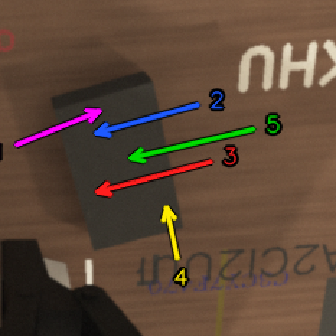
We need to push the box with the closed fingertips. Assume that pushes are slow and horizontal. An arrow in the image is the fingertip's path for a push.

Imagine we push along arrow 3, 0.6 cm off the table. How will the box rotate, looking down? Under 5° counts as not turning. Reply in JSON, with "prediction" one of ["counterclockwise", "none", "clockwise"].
{"prediction": "clockwise"}
